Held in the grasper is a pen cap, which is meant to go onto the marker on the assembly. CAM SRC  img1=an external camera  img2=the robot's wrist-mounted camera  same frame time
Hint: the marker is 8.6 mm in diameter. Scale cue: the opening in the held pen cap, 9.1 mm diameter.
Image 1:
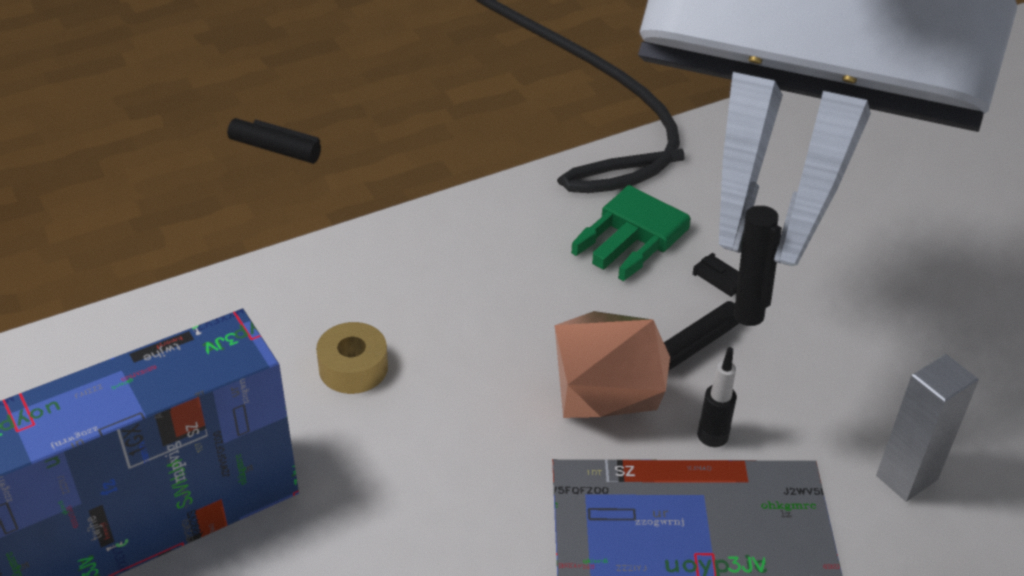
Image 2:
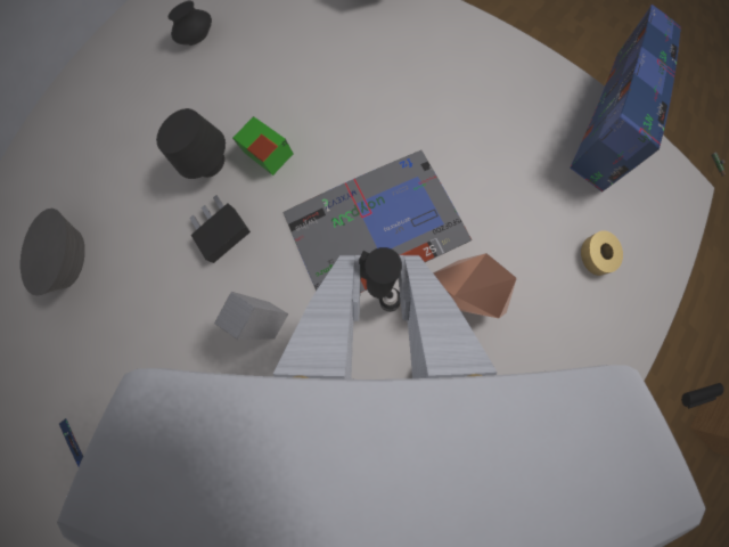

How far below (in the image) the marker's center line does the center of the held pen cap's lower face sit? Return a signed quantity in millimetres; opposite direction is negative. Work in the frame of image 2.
-0.9

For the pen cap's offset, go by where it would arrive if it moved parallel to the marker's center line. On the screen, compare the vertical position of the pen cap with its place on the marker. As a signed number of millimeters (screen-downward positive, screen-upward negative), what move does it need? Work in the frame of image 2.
+0.9 mm

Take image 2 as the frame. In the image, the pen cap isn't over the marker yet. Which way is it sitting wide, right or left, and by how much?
Left, 4.7 mm

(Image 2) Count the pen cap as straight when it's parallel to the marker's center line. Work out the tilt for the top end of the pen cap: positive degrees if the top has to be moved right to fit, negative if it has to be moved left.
-3.4°

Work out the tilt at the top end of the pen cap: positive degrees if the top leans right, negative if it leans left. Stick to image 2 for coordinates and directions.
+3.4°
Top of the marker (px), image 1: x=730, y=349
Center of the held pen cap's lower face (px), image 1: x=749, y=316
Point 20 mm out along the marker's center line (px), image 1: x=737, y=314
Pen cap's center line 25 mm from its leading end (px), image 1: x=755, y=268
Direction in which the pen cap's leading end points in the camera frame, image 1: [0.03, 0.74, 0.68]
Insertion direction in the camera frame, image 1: [-0.02, 0.72, 0.70]
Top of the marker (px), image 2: x=389, y=292
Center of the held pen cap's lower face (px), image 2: x=379, y=285
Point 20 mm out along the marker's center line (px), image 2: x=389, y=288
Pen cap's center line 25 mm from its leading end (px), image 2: x=381, y=277
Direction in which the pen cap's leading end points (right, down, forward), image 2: [0.00, 0.15, 0.99]
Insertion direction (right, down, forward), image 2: [0.06, 0.16, 0.99]
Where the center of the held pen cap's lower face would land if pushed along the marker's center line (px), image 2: x=380, y=291
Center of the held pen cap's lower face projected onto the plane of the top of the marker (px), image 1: x=740, y=354
